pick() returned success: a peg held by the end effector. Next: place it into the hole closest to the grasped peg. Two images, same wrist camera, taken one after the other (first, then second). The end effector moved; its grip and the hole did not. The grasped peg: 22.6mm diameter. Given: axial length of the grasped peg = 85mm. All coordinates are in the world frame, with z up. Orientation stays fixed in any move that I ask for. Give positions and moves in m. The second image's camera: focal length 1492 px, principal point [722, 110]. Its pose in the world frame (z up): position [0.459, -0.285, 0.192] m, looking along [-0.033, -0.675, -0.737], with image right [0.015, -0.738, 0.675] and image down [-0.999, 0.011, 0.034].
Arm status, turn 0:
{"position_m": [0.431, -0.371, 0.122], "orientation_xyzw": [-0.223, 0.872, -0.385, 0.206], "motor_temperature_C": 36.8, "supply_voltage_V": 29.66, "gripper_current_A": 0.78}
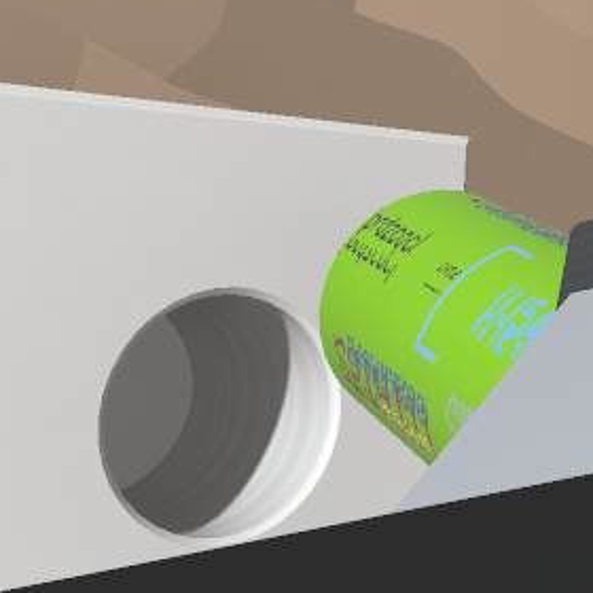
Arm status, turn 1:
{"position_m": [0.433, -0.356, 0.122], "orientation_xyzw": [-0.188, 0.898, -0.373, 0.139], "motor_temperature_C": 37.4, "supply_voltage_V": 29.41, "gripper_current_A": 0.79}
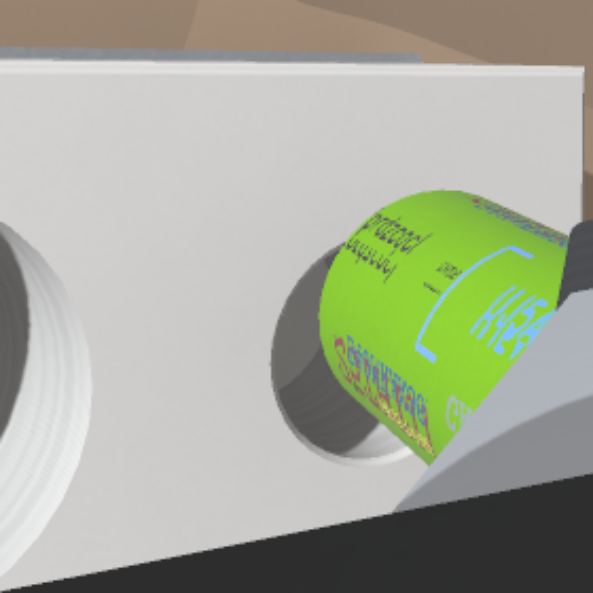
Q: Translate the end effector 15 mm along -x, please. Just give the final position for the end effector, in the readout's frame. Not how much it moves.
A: [0.418, -0.356, 0.122]

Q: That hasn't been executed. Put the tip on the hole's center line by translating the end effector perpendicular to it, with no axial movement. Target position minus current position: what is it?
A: [-0.007, -0.004, 0.000]

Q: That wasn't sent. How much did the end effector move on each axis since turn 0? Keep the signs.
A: [0.002, 0.015, 0.000]
